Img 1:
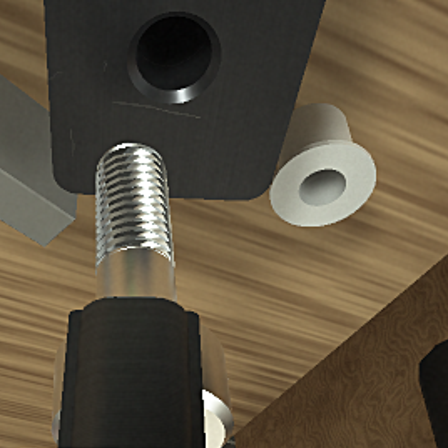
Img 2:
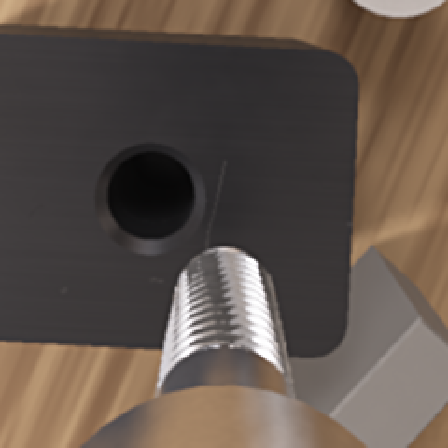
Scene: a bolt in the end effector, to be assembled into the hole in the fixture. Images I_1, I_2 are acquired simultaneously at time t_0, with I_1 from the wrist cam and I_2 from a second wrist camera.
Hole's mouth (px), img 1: (173, 60)
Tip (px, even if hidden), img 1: (130, 170)
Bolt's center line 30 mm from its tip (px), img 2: (224, 404)
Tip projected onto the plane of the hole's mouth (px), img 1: (131, 115)
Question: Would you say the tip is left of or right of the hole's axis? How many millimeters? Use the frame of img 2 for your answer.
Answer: Right, 14.8 mm
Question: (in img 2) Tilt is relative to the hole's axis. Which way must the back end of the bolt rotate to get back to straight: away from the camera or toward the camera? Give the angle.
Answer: Away from the camera, 2°
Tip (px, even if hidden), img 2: (224, 295)
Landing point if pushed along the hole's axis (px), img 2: (222, 248)
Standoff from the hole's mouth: 20.4 mm
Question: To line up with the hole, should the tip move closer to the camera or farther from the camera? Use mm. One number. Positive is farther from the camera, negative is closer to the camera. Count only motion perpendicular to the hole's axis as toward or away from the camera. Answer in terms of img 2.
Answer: -7.6
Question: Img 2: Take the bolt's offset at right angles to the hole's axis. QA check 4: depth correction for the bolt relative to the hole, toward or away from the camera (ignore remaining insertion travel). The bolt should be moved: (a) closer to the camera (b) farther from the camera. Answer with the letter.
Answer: a
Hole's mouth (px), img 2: (150, 198)
